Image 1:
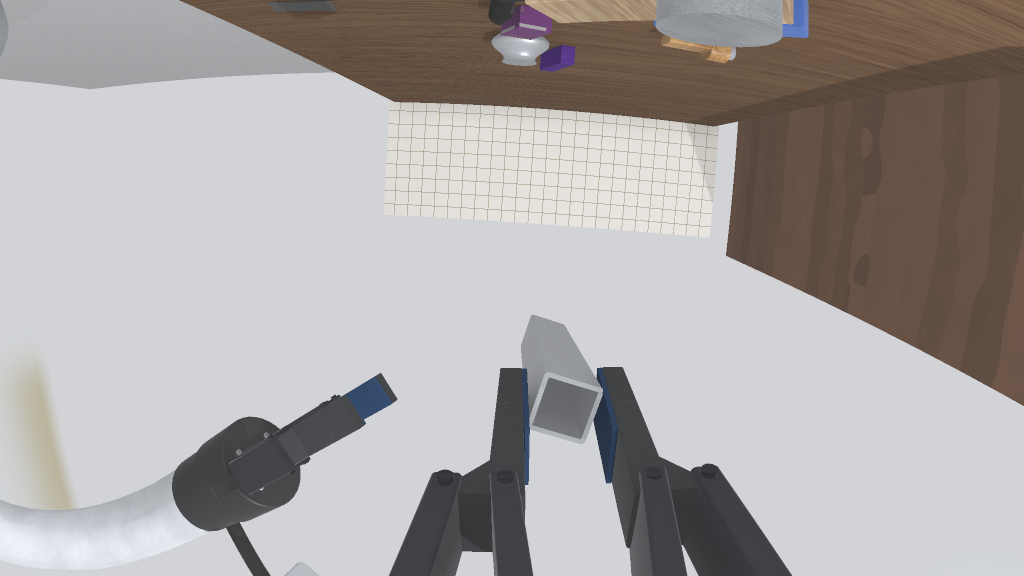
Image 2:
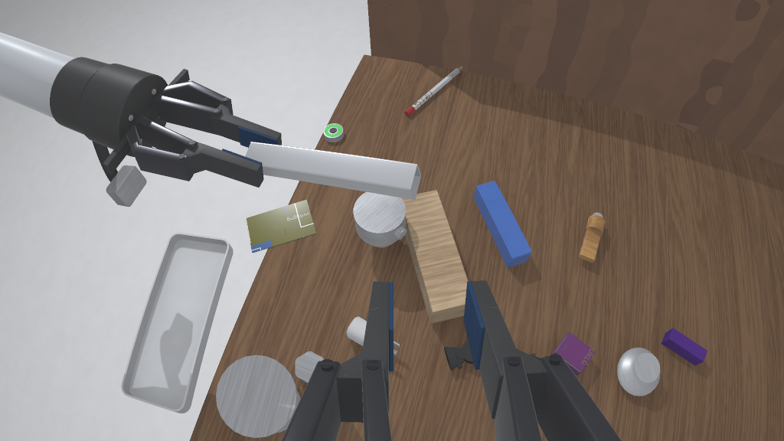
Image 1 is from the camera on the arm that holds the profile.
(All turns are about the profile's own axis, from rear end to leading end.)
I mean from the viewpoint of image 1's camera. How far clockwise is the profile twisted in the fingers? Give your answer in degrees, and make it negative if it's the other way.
+18
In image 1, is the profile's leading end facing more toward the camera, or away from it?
Away
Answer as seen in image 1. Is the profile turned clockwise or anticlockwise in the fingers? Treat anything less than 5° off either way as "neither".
Clockwise
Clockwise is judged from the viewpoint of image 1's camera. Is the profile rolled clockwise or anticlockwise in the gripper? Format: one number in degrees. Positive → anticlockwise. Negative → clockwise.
-18
